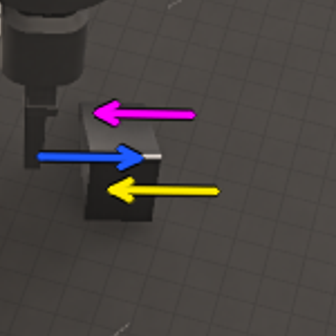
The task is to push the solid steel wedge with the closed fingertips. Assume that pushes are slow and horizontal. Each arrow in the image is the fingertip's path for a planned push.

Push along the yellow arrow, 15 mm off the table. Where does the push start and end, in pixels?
From [215, 191] to [112, 189]

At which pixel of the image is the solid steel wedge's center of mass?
[118, 157]

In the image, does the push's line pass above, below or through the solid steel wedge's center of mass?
Below it

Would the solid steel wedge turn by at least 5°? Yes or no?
Yes
